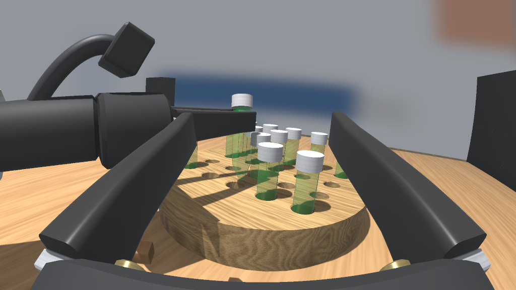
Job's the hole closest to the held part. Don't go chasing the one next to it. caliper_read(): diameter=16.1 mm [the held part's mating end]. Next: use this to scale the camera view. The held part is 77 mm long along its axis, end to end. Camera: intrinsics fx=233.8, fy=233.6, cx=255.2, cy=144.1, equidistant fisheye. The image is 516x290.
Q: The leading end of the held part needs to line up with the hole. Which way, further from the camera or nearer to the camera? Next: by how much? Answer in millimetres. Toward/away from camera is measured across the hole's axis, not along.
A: Unclear from this view: somewhere between 9.0 mm nearer and 1.0 mm further. I'd look again from closer, or from another side.
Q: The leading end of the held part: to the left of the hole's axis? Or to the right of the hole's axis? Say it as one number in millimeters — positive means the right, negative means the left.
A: +4.8
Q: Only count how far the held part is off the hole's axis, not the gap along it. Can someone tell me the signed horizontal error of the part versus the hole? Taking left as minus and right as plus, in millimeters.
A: +4.8 mm
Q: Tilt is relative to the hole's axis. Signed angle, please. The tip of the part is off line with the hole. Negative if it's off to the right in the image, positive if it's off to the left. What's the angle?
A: -3°
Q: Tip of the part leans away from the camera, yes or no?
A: No
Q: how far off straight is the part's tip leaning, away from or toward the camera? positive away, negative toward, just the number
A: -16°
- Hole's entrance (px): [235, 184]
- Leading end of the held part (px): [241, 180]
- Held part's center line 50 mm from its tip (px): [241, 124]
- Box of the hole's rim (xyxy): [225, 180, 245, 188]
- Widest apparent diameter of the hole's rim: 19 px
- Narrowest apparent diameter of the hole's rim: 7 px
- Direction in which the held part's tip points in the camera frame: [-0.01, 1.00, -0.06]
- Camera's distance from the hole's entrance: 21.2 cm
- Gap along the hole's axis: 3.9 mm
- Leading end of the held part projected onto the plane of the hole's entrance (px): [240, 184]
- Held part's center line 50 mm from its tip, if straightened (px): [244, 124]
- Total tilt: 16°
